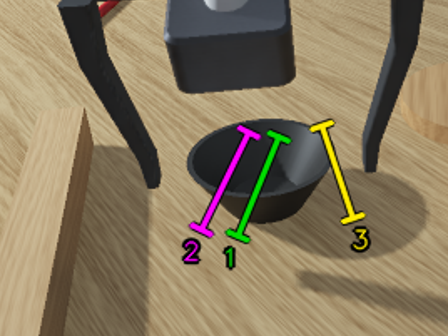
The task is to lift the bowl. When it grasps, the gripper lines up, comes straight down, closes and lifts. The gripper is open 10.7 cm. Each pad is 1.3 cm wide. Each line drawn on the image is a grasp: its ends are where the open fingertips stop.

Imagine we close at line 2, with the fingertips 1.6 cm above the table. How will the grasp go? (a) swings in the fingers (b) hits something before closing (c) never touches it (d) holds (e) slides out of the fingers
d
